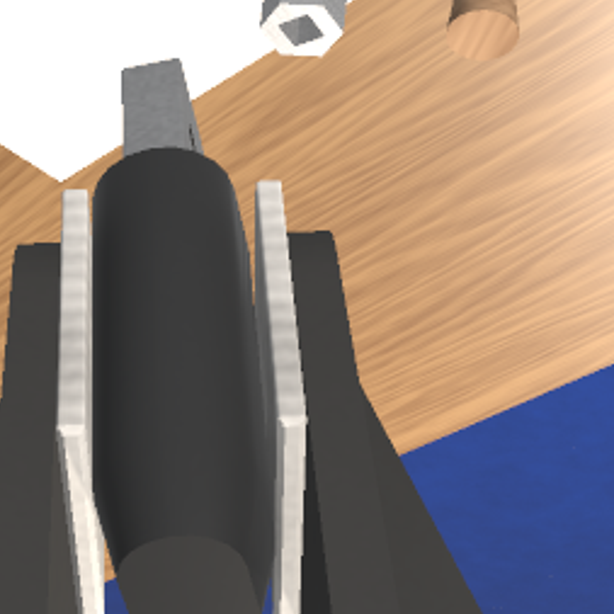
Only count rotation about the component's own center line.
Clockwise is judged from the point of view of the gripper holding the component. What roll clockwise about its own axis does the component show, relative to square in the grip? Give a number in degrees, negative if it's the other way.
-10

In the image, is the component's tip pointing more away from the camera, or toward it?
away
